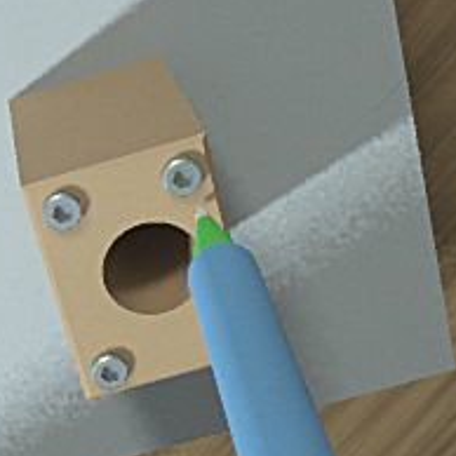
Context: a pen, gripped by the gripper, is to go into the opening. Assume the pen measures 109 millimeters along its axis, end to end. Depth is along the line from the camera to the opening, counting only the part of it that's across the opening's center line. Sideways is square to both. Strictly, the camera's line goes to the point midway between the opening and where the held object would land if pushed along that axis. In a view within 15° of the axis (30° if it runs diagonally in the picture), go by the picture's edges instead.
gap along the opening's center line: 2 mm
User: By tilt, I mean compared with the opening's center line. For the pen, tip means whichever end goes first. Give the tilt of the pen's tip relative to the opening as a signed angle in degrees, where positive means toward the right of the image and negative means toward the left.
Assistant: +3°
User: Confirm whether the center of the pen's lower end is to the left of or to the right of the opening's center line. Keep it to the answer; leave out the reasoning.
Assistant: right
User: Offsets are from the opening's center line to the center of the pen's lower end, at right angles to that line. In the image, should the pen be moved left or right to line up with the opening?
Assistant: Left
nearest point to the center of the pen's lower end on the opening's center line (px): (154, 273)
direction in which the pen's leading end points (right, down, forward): [0.00, -0.45, 0.90]
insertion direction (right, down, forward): [-0.04, -0.42, 0.91]
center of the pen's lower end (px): (200, 209)
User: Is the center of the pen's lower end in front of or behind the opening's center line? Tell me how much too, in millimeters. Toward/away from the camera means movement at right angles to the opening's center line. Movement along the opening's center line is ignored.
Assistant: 8 mm in front
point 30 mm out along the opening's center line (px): (181, 351)
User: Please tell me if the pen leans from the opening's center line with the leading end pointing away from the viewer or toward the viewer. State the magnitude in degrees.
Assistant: 1° toward
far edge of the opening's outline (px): (170, 310)
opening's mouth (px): (152, 269)
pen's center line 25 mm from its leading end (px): (223, 276)
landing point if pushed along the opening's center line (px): (198, 205)
